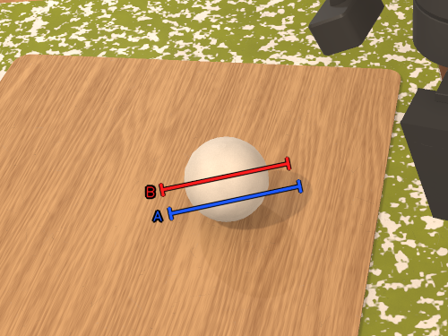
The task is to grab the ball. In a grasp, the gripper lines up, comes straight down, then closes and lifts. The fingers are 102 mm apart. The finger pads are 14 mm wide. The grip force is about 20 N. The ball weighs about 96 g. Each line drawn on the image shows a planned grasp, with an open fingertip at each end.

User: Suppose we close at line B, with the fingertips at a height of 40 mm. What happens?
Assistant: It's held firmly, and lifts cleanly.
